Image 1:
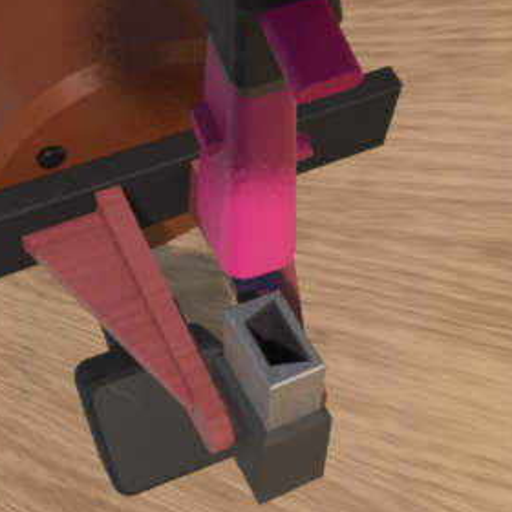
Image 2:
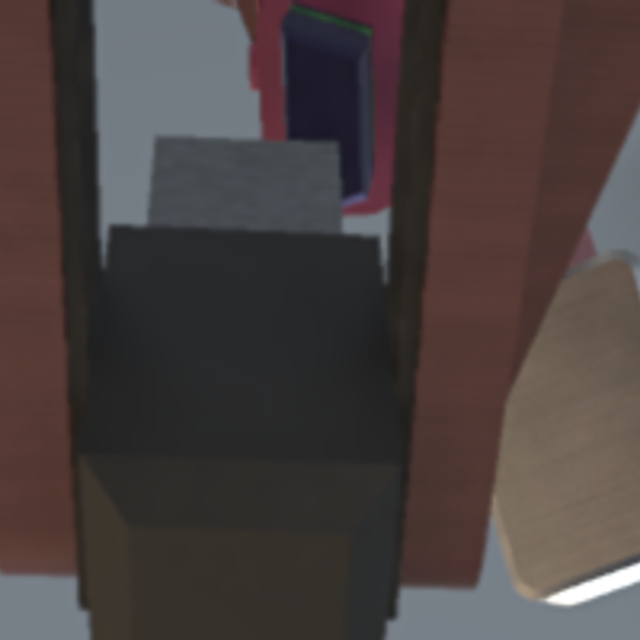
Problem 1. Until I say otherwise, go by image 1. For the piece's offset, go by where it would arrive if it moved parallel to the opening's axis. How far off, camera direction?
1 mm too close to the camera.
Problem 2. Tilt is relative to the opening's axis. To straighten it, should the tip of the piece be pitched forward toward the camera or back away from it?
The tip should be pitched forward toward the camera.
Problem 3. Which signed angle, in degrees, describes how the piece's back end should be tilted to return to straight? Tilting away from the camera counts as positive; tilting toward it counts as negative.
+13°
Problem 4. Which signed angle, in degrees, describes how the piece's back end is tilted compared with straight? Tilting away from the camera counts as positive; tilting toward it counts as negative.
-13°
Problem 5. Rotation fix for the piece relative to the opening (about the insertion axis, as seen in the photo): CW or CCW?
CCW
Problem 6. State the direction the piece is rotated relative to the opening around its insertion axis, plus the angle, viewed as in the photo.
clockwise, 5°
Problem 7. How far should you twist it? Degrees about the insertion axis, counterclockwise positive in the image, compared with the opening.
+5
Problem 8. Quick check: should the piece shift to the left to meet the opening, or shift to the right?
It should shift to the right.
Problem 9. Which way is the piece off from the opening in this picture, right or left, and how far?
Left, 5 mm
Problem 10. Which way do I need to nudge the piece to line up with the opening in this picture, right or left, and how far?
Right, 5 mm
